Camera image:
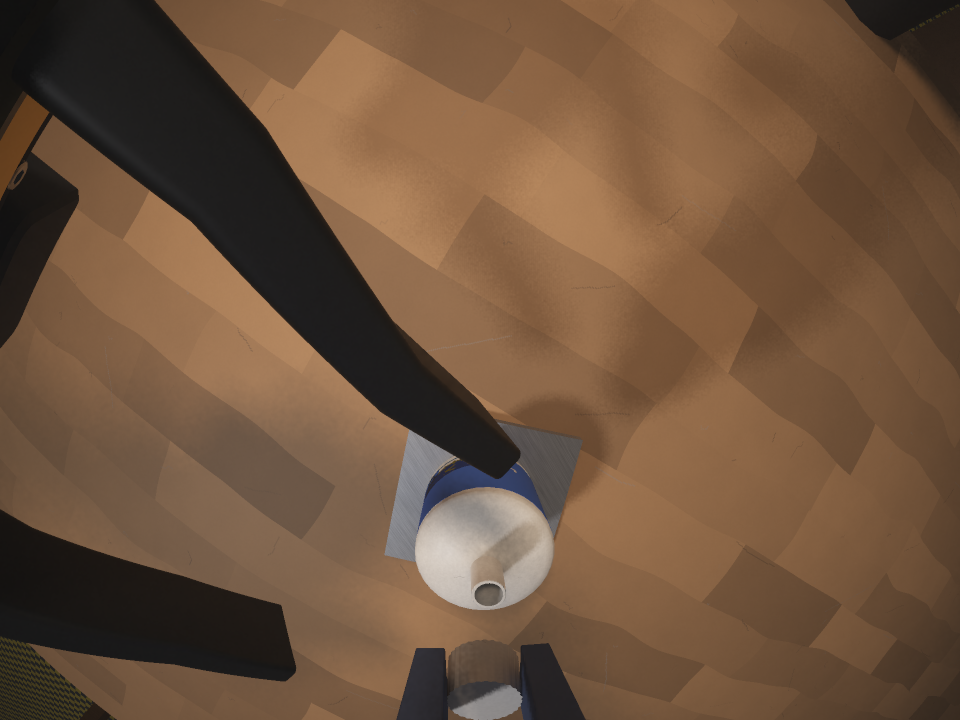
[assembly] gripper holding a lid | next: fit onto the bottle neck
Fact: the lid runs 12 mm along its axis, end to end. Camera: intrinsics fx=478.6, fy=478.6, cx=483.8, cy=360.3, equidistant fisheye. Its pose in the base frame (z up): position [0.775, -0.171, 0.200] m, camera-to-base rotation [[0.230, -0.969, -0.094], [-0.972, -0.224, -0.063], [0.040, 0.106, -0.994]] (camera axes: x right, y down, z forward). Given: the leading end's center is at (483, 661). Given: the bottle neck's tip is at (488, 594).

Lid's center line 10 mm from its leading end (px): (484, 693)
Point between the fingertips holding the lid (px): (483, 676)
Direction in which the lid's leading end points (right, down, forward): [-0.02, -0.26, 0.97]
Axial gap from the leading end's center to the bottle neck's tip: 31.2 mm
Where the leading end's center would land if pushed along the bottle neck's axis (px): (479, 592)
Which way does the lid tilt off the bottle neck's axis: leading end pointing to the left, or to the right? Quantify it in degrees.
Right, 2°
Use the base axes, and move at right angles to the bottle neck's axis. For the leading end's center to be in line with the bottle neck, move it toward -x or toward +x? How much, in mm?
-x, 0.2 mm
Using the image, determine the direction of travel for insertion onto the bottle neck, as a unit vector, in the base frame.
[0.00, 0.00, -1.00]
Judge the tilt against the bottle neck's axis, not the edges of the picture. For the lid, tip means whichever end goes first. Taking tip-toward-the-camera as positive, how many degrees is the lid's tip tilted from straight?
9 degrees
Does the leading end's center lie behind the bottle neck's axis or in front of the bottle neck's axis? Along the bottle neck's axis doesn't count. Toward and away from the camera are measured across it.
In front
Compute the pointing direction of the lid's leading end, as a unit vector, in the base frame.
[0.16, 0.02, -0.99]
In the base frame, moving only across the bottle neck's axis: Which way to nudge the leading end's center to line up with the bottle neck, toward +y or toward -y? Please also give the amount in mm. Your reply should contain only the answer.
-y, 2.9 mm
